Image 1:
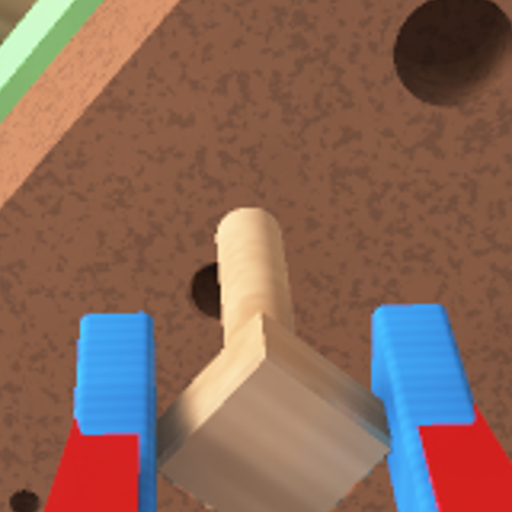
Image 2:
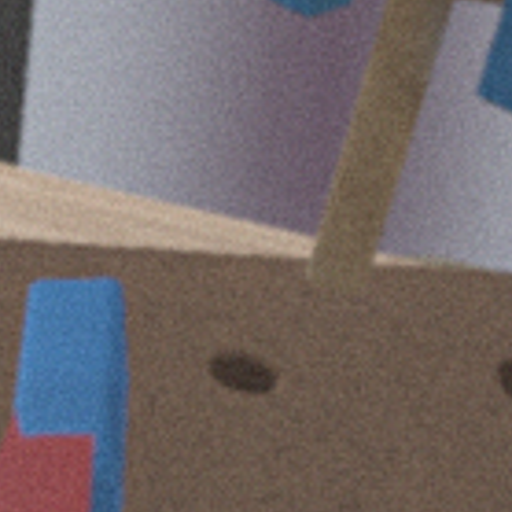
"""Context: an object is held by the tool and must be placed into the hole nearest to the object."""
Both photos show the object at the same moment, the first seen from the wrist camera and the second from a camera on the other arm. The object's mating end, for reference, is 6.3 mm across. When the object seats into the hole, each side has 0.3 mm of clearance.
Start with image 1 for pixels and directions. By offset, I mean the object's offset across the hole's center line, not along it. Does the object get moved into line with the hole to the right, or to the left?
left
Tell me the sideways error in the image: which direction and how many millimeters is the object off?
Right, 3 mm
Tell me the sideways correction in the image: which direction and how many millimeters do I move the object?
Left, 3 mm
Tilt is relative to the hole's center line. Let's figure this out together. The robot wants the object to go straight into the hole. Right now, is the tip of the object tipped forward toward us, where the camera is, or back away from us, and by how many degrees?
Back away from us, 2.7 degrees.
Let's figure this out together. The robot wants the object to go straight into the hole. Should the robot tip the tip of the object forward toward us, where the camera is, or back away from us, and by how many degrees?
Forward toward us, 2.7 degrees.
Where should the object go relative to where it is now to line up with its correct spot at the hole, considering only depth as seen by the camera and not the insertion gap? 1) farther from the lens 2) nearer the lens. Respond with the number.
1
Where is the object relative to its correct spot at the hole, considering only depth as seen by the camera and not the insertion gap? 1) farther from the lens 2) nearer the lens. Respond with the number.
2
